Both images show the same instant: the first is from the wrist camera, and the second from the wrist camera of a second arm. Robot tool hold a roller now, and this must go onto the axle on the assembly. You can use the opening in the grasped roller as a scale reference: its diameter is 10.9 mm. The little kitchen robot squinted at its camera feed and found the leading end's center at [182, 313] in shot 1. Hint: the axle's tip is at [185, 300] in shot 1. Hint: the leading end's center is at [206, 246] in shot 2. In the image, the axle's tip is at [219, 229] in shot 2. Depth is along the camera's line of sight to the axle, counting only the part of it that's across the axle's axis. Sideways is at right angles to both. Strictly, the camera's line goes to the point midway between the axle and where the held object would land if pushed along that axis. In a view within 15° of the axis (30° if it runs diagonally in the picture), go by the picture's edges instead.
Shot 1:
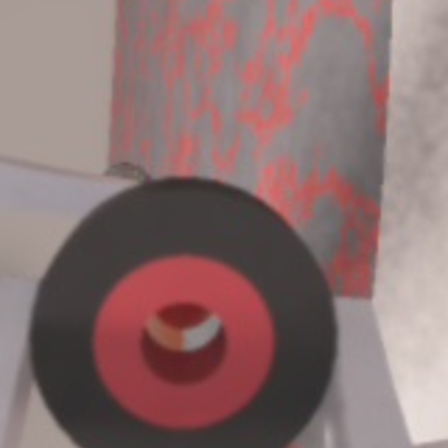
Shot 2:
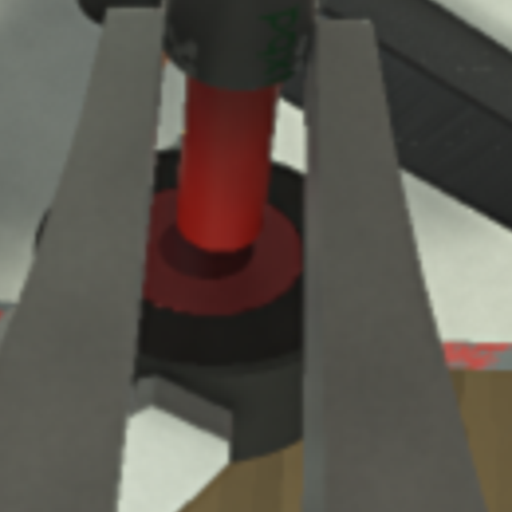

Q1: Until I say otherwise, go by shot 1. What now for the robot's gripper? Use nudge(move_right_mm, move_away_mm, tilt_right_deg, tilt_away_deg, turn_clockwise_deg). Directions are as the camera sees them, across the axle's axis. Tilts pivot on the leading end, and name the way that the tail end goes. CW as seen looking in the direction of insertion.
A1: nudge(1.2, -0.7, 6, 4, 0)
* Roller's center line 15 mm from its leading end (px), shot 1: [183, 343]
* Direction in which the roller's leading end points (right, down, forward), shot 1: [0.11, -0.07, 0.99]
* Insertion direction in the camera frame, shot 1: [-0.01, -0.08, 1.00]
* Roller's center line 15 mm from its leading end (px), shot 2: [197, 338]
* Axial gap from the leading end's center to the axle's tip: 2.5 mm
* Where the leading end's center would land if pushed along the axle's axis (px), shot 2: [207, 232]
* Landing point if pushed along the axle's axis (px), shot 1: [180, 309]
